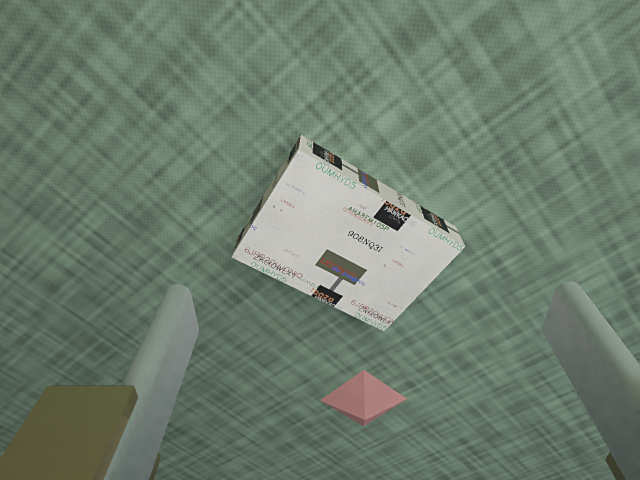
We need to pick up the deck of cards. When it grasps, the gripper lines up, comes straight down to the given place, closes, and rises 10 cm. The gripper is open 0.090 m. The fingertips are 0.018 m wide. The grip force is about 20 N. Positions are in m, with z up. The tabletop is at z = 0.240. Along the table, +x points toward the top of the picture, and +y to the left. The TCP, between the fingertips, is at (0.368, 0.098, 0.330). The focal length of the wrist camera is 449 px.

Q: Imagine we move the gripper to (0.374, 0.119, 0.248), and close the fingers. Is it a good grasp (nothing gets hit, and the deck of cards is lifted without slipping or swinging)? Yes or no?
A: No
